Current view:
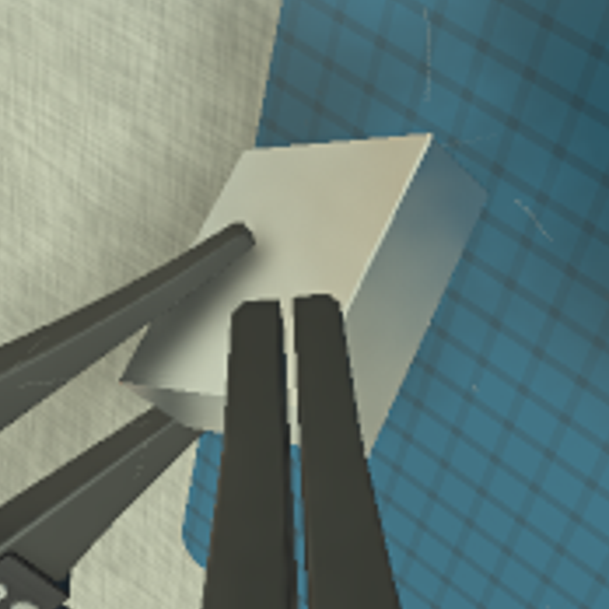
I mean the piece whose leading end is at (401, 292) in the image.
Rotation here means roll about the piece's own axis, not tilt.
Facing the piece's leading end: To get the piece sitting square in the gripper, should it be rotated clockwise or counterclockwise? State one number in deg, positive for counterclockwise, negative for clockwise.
-7
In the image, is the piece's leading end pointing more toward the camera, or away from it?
Toward
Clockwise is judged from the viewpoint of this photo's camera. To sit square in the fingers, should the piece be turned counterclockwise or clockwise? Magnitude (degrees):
7 deg clockwise
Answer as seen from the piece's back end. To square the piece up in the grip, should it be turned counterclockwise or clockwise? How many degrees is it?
7 deg counterclockwise
